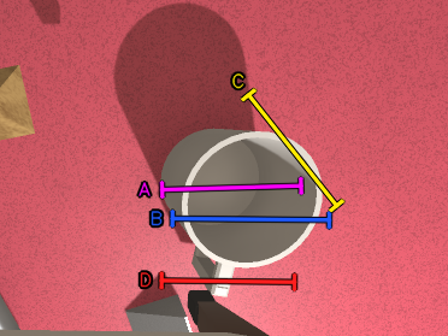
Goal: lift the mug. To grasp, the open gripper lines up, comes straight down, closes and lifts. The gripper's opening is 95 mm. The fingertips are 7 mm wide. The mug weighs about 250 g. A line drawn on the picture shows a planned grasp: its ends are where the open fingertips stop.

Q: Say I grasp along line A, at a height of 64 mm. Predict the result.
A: It's held firmly, and lifts cleanly.
